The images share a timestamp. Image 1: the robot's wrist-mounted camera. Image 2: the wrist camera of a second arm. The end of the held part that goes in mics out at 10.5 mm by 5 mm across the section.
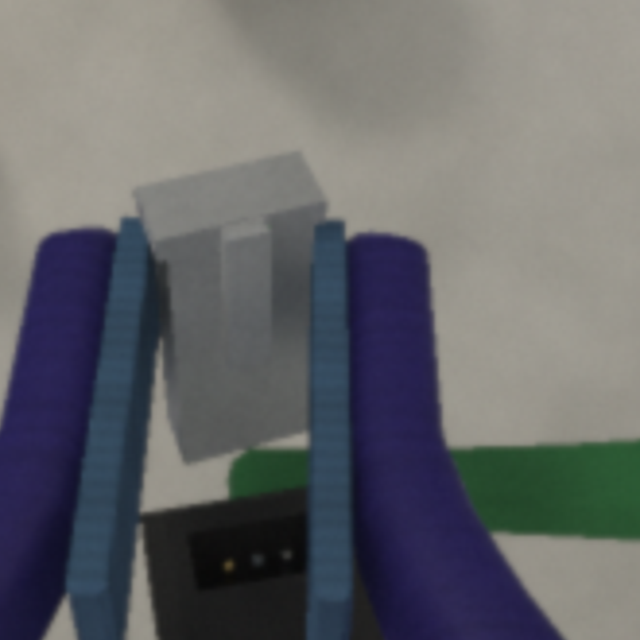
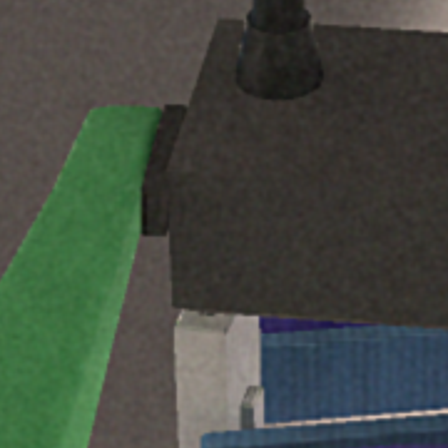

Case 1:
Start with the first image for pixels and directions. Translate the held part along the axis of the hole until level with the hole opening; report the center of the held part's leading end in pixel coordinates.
[239, 490]
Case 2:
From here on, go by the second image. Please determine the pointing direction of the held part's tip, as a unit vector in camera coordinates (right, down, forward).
[0.03, -0.88, -0.48]
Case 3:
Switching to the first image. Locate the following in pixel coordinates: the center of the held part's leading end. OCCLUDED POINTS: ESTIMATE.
[237, 427]
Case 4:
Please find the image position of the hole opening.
[257, 550]
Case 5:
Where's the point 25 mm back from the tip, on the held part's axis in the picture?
[230, 203]
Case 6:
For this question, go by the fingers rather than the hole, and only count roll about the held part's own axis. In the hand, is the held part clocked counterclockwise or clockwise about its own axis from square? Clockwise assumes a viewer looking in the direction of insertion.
counterclockwise
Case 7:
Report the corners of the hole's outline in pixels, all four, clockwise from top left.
[186, 533], [315, 511], [330, 568], [197, 591]
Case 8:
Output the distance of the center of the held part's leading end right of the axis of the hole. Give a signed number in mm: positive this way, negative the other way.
-1.4
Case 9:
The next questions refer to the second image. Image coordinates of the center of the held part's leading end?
[217, 294]
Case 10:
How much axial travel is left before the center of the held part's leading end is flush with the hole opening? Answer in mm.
9.0 mm
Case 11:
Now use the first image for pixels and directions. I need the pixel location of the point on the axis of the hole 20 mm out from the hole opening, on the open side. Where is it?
[255, 402]
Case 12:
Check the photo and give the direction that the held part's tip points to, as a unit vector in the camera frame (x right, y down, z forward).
[0.00, 0.69, 0.72]
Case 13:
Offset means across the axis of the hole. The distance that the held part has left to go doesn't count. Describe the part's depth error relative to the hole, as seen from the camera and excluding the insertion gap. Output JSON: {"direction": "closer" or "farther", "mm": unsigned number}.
{"direction": "farther", "mm": 6.1}
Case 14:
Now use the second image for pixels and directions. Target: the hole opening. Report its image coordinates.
[281, 224]
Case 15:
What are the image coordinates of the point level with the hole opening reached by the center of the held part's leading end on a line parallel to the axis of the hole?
[214, 216]
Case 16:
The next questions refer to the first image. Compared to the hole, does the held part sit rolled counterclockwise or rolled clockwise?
counterclockwise
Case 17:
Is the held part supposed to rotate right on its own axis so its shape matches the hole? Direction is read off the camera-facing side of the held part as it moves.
no
